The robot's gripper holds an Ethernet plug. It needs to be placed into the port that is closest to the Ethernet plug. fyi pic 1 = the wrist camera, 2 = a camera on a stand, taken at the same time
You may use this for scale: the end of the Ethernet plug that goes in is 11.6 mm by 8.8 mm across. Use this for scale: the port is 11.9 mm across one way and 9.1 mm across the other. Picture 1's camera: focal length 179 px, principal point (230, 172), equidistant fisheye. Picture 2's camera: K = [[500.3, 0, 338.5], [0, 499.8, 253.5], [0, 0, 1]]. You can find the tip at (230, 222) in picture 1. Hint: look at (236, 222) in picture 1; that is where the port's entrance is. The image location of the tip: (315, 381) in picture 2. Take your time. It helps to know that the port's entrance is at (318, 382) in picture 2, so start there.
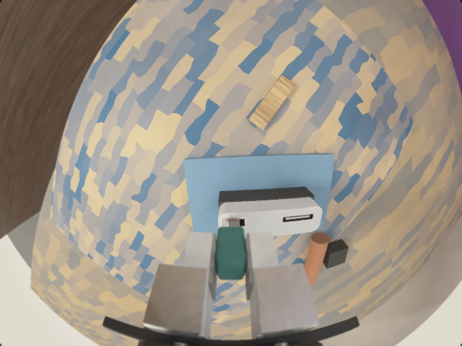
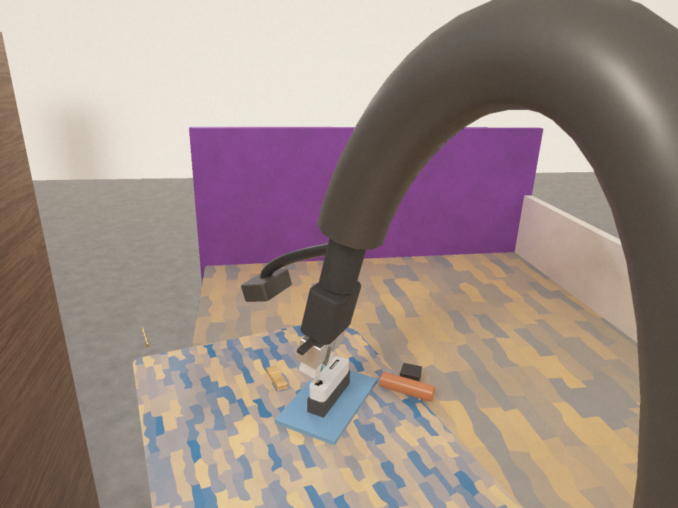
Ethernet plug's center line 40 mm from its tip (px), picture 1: (230, 262)
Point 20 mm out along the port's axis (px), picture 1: (237, 239)
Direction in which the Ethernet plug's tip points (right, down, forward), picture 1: [0.00, -0.29, 0.96]
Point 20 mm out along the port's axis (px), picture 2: (318, 370)
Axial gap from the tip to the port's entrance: 4.2 mm
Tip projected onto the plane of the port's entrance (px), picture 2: (315, 383)
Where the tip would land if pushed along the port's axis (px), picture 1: (230, 219)

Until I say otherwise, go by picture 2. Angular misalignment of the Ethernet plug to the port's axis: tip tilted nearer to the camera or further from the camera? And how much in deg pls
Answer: Can't tell exactly from this view: probably between 11.0° nearer and 17.0° further. I'd look again from closer, or from another side.

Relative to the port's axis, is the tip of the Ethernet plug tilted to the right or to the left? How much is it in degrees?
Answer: Unclear from this view: somewhere between 13.0° left and 15.0° right. I'd look again from closer, or from another side.

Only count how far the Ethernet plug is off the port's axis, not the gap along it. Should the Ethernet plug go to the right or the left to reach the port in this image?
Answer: The right

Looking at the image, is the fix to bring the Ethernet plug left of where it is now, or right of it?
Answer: The fix is to bring it right.
